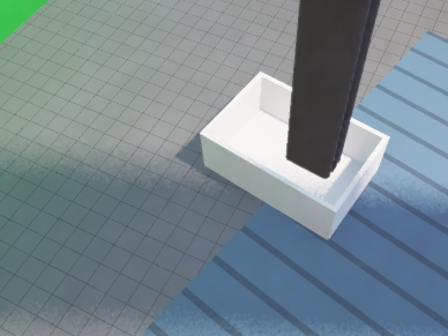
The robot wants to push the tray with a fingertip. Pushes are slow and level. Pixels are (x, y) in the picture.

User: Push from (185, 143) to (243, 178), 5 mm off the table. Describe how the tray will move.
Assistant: It slides, and turns counterclockwise by about 20° (seen from above).
